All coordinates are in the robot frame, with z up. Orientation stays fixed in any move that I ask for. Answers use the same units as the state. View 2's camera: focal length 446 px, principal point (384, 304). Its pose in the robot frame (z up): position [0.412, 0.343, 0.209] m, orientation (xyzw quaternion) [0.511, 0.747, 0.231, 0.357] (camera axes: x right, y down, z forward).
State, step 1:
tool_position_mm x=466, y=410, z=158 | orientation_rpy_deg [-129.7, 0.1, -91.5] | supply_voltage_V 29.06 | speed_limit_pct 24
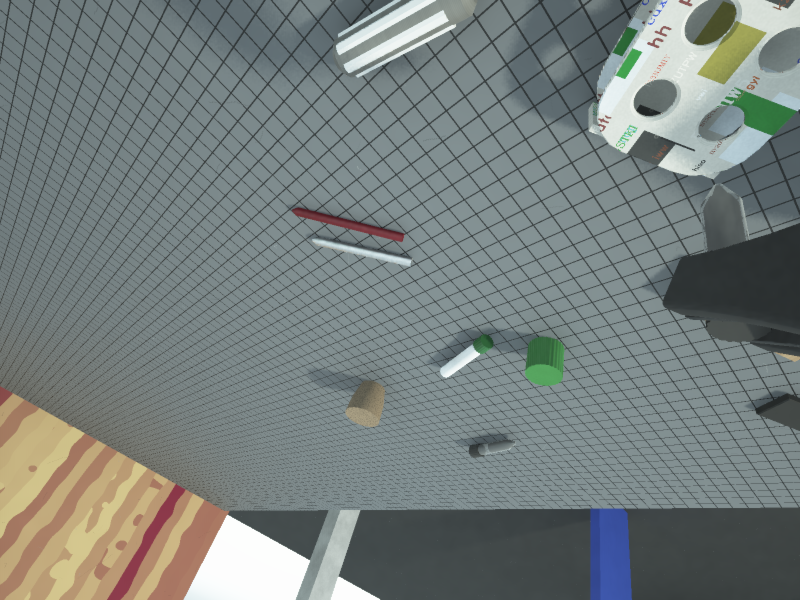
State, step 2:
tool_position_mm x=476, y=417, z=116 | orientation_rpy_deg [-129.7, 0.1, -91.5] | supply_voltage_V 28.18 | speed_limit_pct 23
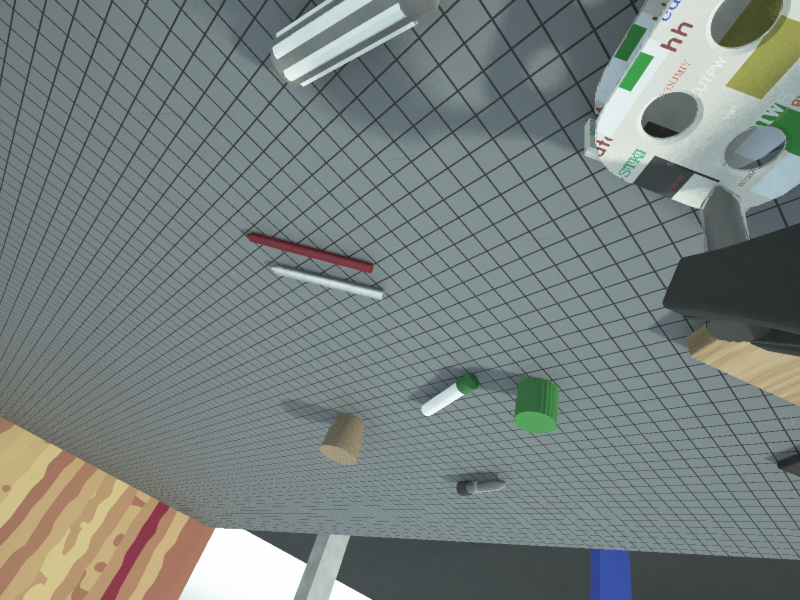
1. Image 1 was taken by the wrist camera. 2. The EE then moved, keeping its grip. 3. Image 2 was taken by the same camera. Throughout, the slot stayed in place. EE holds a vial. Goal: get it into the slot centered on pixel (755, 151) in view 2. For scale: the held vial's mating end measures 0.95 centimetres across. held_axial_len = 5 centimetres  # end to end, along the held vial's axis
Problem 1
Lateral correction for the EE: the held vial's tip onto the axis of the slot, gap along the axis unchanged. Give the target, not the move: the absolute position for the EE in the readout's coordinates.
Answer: x=464, y=418, z=116
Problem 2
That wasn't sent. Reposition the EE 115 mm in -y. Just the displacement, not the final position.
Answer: x=0, y=-115, z=0
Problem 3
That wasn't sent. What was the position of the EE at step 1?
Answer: x=466, y=410, z=158
